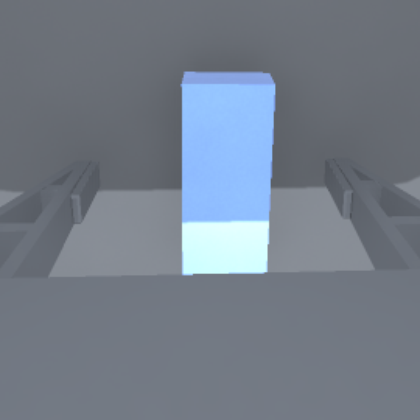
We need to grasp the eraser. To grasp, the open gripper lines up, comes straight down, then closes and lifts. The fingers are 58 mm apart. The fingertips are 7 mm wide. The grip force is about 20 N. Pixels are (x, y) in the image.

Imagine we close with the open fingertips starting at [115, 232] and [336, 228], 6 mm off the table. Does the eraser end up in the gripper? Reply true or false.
true
